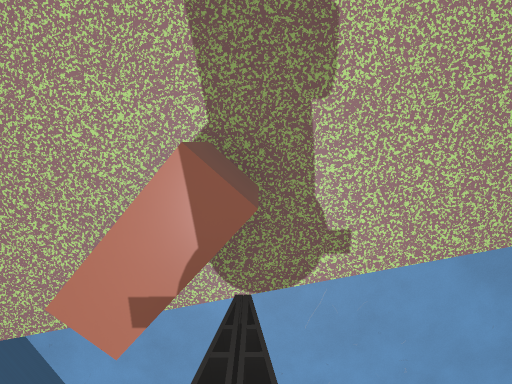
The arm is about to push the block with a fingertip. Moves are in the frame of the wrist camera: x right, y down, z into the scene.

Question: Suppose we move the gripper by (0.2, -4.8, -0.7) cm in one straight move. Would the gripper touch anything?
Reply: Yes.
